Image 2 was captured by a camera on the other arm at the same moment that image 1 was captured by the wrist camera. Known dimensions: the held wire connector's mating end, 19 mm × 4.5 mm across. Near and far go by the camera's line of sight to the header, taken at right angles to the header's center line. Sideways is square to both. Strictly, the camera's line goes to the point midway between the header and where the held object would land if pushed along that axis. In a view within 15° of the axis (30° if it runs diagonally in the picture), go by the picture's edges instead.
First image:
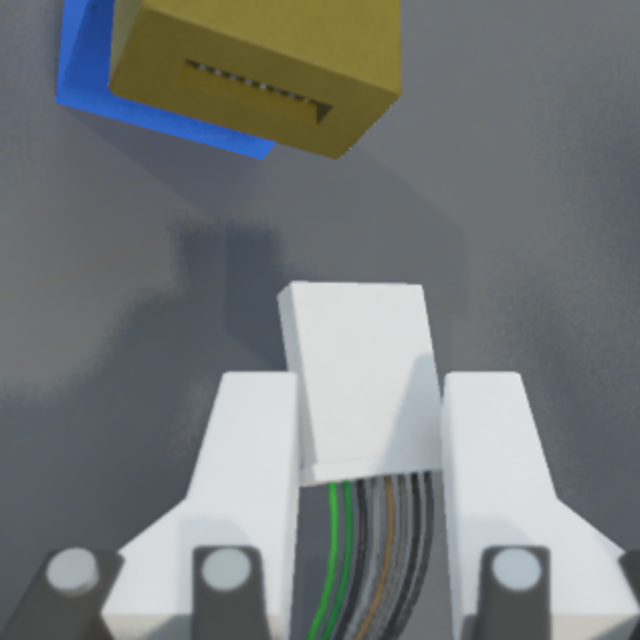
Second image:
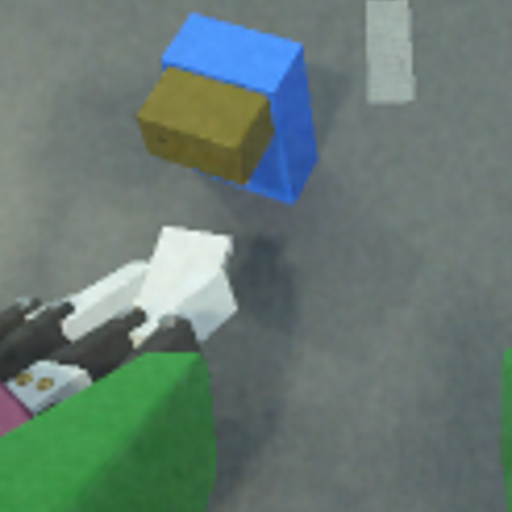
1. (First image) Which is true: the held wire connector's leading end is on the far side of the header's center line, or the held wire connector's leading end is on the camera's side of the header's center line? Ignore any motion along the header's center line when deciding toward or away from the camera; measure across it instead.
far side

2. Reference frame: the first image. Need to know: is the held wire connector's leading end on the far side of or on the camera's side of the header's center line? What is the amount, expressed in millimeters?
7 mm to the far side

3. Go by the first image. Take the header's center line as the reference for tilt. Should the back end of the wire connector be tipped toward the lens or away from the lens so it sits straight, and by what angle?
Toward the lens, 4.4°

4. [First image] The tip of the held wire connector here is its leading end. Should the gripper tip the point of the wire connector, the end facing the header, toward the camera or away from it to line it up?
Away from it

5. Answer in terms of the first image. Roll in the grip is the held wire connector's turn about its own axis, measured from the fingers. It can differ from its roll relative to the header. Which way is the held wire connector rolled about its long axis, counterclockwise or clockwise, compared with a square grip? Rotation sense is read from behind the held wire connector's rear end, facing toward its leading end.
clockwise

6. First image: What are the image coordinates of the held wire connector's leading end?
(350, 288)

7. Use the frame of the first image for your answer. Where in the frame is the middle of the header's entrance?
(255, 94)

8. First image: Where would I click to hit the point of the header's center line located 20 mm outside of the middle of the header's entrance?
(250, 240)

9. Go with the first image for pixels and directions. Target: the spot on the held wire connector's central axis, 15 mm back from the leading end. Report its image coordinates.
(368, 400)

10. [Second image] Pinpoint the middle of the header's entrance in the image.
(190, 152)

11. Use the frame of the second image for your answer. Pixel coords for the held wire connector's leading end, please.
(198, 235)

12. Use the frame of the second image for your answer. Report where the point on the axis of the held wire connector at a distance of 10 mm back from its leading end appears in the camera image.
(187, 267)

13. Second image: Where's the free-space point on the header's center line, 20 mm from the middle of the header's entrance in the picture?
(157, 208)

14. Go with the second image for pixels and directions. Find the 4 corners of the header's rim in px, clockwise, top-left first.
(159, 136), (219, 156), (222, 167), (162, 147)

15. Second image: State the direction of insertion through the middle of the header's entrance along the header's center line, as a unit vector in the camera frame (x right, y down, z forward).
[0.35, -0.75, 0.56]

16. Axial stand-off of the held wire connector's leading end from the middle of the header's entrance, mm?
23 mm

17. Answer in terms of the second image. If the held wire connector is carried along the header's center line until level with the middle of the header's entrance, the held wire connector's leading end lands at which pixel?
(235, 169)

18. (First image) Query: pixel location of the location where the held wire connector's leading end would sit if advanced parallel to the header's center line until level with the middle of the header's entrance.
(351, 130)

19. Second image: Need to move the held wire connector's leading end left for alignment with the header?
yes
